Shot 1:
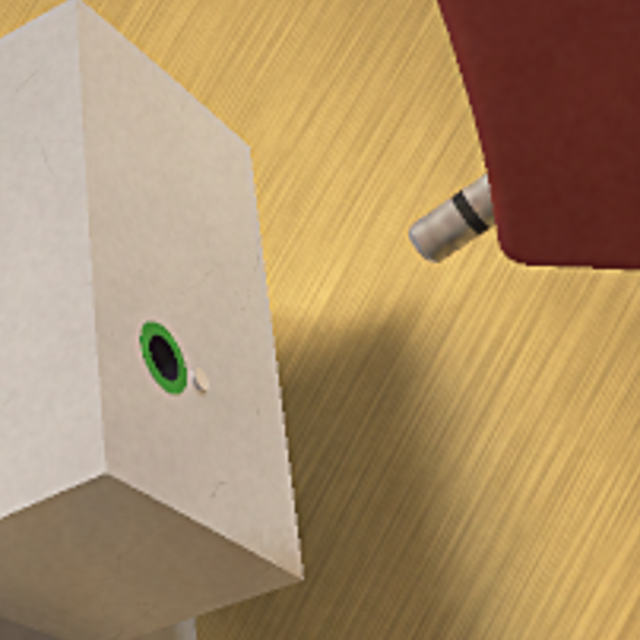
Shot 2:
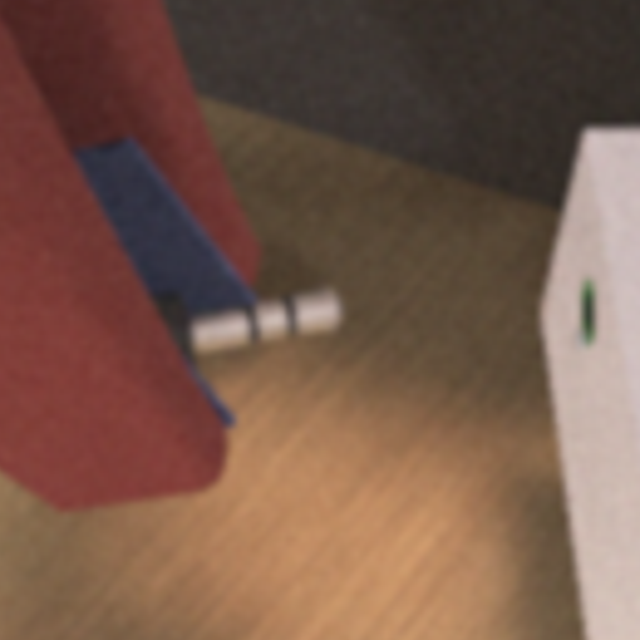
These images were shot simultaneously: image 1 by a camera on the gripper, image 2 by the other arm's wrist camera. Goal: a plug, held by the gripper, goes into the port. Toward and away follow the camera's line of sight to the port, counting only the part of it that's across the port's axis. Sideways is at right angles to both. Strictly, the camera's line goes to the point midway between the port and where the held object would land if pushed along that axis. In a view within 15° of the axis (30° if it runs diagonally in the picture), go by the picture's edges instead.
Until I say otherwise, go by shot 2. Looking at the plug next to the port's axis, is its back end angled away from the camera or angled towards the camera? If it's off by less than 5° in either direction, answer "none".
towards
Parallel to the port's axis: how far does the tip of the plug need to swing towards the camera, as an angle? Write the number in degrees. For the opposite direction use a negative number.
13
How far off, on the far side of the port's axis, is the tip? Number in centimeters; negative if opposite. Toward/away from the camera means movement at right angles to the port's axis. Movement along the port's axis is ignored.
-0.1
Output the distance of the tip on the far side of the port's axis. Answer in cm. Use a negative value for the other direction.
-0.1
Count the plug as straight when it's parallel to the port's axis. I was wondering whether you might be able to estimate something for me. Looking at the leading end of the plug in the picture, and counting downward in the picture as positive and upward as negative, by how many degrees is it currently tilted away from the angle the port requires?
-9°
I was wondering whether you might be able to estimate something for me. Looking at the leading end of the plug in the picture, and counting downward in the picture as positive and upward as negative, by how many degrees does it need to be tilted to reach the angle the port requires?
+9°
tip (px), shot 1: [419, 248]
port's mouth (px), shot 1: [163, 358]
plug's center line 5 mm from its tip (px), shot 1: [475, 209]
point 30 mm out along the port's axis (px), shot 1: [517, 221]
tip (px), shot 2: [337, 307]
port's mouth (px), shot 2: [588, 312]
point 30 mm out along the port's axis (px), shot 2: [255, 315]
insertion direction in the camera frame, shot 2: [1.00, -0.01, 0.06]
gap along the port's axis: 2.3 cm
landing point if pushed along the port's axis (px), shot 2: [590, 304]
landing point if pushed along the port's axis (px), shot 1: [156, 353]
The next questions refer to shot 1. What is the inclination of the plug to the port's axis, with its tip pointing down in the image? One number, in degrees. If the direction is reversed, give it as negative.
15
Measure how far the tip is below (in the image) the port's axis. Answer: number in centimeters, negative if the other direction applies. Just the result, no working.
-0.1
